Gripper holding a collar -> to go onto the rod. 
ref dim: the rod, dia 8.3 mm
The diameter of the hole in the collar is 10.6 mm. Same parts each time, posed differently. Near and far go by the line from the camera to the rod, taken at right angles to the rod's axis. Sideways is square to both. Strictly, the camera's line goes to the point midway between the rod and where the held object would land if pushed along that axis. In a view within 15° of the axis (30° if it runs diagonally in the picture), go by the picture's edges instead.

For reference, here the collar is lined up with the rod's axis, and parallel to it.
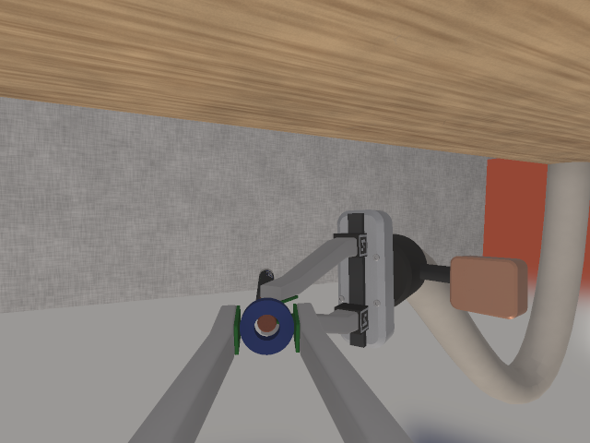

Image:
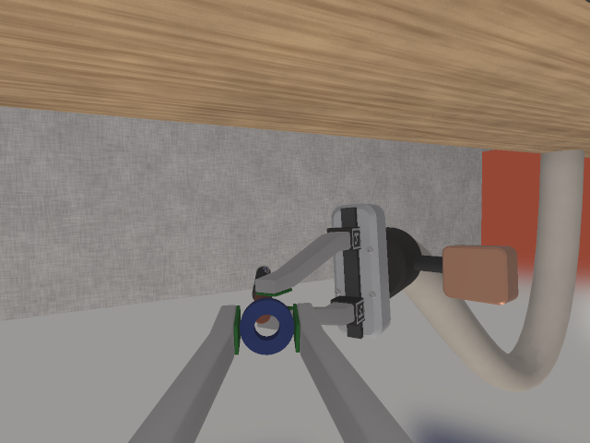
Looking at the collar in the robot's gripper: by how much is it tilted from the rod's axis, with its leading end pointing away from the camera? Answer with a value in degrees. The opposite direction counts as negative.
0.0
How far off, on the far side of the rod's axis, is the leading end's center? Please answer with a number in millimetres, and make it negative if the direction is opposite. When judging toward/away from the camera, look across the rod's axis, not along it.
+2
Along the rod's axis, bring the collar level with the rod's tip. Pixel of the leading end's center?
[266, 319]

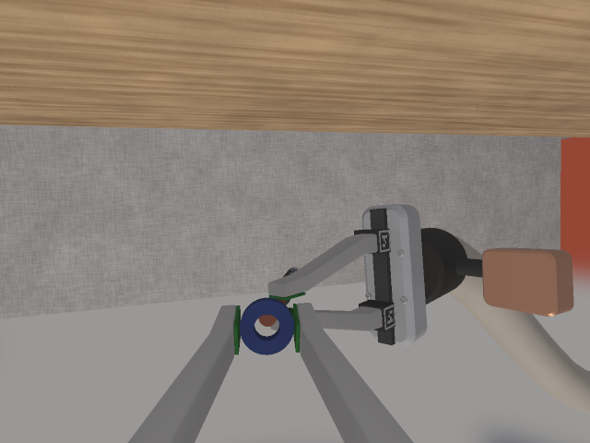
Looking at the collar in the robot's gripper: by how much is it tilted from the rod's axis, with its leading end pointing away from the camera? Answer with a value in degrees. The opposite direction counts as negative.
+5.5
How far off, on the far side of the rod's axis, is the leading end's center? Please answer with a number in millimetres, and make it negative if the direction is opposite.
-1
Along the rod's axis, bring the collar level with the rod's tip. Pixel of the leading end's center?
[270, 317]

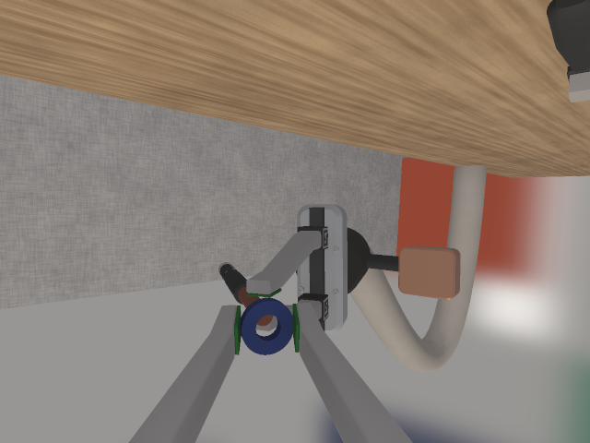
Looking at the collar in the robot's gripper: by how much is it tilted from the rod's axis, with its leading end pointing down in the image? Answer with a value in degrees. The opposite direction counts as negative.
0.0
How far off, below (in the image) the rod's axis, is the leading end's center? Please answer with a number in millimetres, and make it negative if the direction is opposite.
+2
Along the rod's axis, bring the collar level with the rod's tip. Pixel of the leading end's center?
[264, 322]

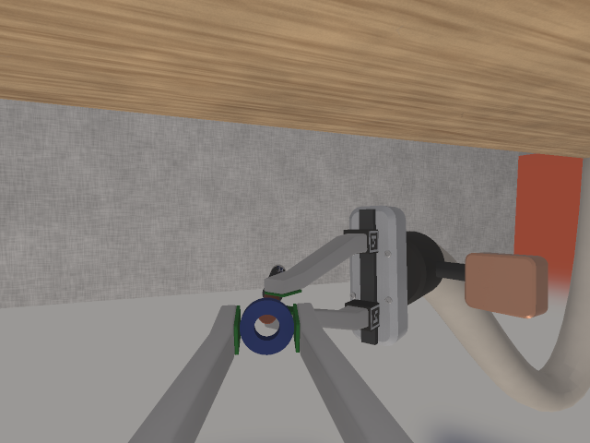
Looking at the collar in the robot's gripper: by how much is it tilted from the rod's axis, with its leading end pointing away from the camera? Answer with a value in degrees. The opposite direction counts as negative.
+1.1
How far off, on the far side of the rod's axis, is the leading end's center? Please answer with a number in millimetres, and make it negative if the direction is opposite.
+3
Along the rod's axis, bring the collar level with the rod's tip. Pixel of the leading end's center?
[267, 321]
